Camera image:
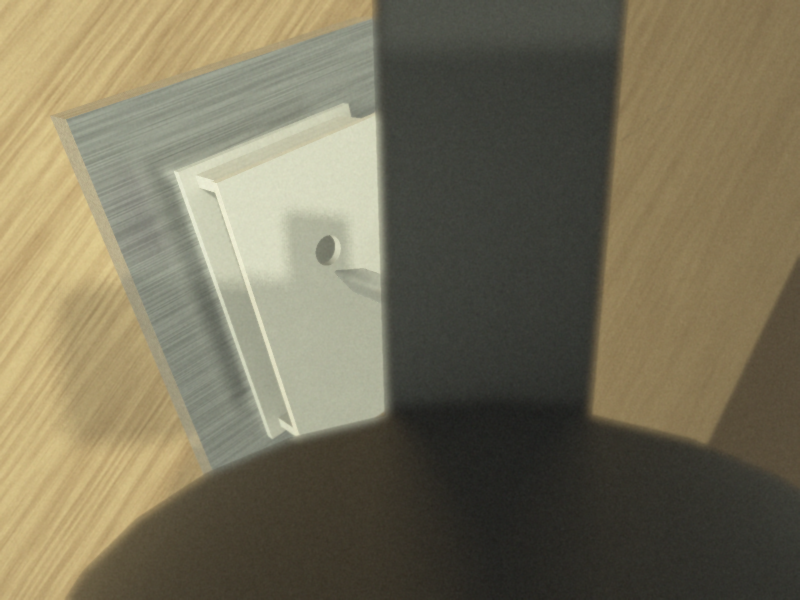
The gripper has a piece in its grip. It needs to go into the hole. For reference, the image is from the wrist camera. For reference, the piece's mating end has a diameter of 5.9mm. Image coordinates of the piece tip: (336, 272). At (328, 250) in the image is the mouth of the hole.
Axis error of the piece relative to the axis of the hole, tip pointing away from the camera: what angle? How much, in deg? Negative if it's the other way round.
0
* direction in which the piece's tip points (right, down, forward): [-0.67, -0.25, 0.70]
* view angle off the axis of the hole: 39°
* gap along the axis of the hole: 5 mm
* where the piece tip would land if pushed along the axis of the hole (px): (324, 267)
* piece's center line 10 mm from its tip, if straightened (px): (363, 282)
